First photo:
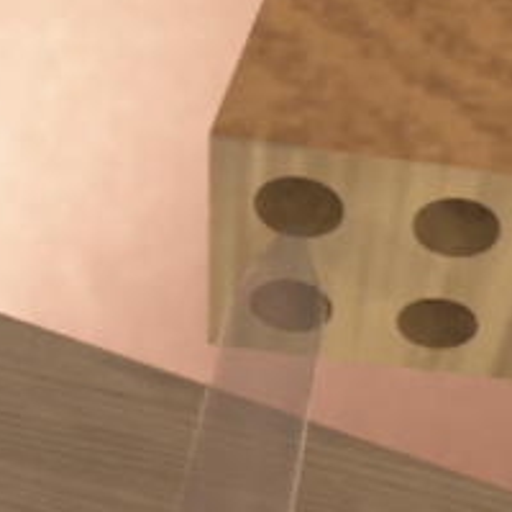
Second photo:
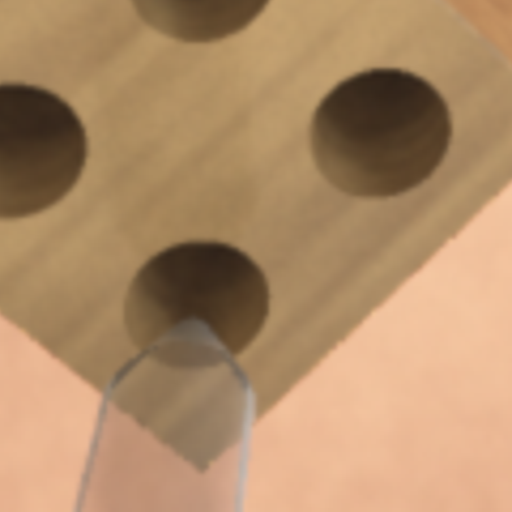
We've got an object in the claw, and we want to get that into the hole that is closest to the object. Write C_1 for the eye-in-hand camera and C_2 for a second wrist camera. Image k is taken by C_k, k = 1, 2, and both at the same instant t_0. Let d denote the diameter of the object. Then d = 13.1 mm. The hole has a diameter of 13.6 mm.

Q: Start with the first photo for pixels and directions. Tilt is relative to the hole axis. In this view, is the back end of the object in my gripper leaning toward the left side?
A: No
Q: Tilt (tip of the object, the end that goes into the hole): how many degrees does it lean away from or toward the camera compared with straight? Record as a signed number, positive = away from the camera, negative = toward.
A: -3°
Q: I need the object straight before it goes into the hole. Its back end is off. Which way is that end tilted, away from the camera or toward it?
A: Away from the camera.
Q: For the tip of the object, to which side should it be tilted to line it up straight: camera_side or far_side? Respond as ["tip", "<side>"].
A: ["tip", "far_side"]
